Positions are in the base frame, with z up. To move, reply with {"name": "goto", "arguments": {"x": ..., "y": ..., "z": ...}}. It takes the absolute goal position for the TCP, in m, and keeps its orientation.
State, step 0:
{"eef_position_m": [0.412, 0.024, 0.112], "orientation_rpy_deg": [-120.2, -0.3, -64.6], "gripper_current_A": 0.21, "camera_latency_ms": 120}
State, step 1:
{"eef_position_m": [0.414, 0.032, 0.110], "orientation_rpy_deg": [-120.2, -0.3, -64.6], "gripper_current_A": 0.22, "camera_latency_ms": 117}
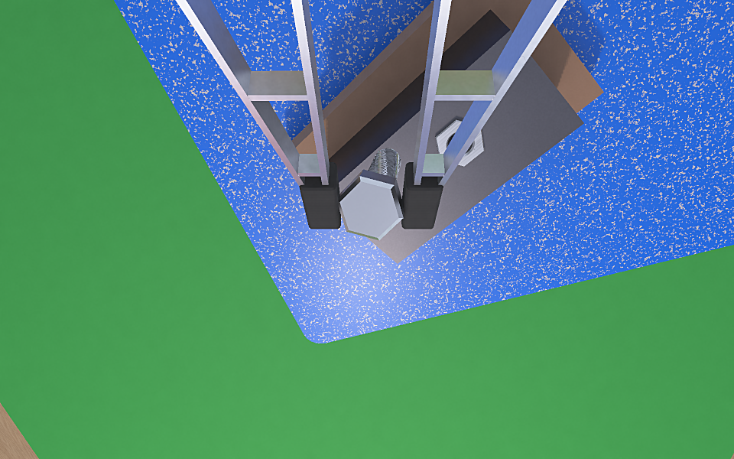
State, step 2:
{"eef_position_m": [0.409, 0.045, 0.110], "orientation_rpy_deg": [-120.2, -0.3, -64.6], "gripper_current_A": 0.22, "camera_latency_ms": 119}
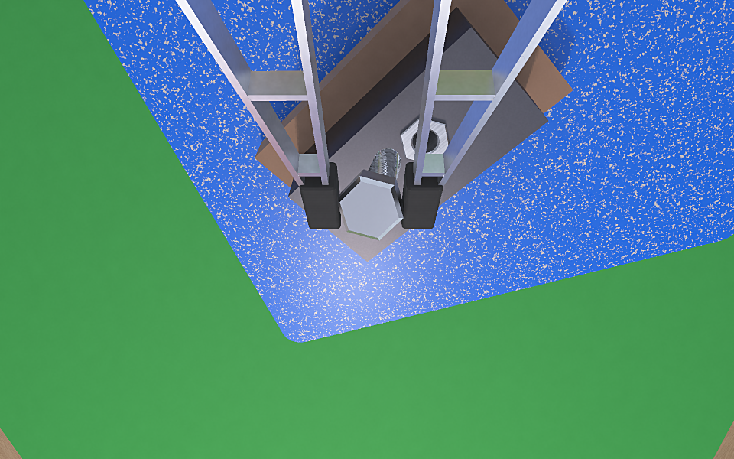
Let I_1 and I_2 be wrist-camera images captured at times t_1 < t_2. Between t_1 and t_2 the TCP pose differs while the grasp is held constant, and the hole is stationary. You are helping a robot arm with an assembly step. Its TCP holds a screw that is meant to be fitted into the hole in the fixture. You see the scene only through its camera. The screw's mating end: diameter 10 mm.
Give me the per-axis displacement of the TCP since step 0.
[-0.003, 0.021, -0.002]

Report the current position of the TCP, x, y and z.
[0.409, 0.045, 0.110]
